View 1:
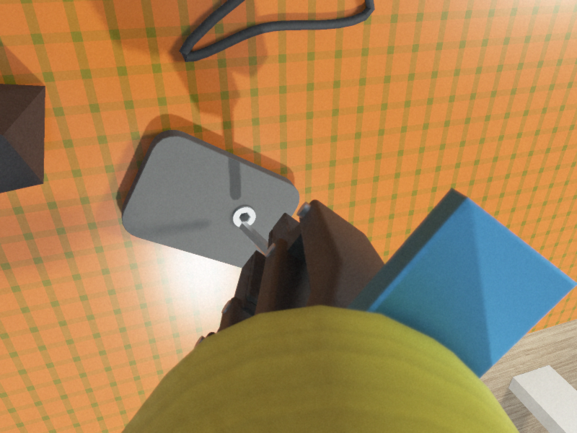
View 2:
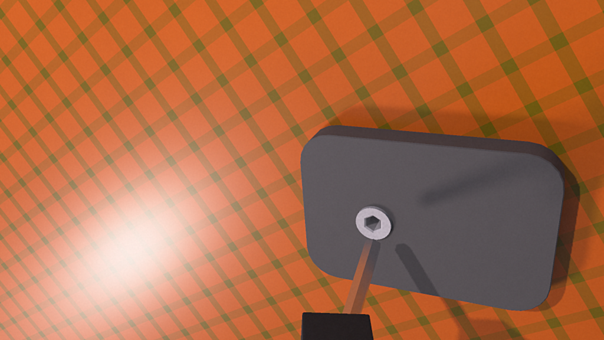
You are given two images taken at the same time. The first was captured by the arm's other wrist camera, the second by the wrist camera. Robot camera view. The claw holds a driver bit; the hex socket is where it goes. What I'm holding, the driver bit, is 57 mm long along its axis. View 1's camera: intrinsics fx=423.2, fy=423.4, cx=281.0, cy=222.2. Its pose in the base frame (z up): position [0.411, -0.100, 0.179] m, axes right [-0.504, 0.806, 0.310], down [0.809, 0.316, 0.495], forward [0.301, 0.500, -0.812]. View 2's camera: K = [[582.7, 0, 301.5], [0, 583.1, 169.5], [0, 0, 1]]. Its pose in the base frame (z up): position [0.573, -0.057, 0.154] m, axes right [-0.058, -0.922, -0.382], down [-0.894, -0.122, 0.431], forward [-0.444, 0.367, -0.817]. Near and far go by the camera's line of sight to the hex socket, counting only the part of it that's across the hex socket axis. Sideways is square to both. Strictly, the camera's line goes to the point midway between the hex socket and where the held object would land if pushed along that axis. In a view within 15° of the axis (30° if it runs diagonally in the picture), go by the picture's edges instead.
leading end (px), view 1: (244, 227)
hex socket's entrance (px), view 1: (244, 217)
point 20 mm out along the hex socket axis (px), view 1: (255, 239)
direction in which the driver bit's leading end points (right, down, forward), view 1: [-0.37, -0.28, 0.88]
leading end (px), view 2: (373, 243)
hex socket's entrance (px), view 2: (373, 224)
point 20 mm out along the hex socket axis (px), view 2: (352, 261)
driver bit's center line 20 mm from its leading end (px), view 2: (356, 299)
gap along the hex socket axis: 10.5 mm
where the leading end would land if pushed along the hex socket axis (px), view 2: (383, 225)
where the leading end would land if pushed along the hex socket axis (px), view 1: (238, 215)
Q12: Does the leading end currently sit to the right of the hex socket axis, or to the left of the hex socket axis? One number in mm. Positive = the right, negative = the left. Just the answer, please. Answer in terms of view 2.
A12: 2.8
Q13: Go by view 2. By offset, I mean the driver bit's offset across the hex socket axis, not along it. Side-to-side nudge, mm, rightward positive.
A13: -2.8 mm
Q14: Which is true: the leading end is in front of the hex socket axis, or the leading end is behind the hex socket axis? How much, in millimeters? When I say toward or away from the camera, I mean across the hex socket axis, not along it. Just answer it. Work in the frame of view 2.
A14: in front, 1.4 mm
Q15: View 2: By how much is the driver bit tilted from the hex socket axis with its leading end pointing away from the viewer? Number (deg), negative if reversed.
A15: -11
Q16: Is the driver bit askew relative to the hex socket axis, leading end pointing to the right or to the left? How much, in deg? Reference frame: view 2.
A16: left, 8°
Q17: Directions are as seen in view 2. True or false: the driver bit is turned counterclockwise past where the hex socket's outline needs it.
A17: False
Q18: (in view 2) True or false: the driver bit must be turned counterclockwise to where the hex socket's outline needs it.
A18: True
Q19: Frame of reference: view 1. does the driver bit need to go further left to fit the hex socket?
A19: no
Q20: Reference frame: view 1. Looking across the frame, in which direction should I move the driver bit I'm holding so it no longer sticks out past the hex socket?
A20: To the right.
